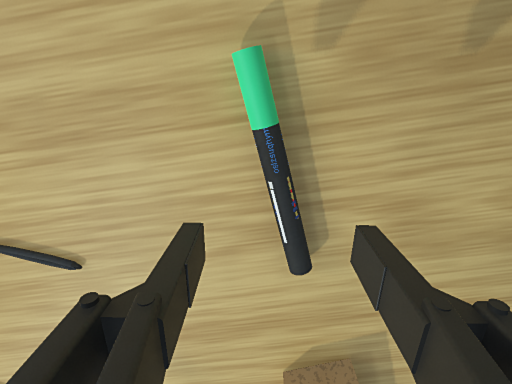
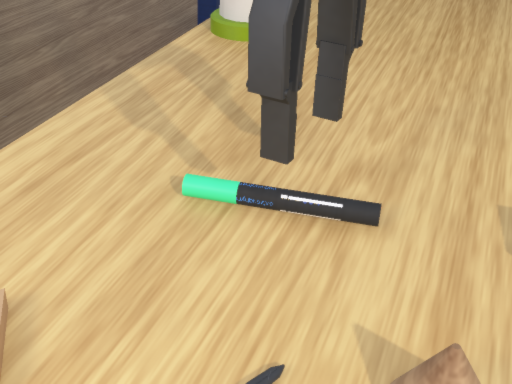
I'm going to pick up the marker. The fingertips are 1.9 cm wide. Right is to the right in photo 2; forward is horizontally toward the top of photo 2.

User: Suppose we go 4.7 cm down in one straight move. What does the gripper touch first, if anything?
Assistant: Nothing
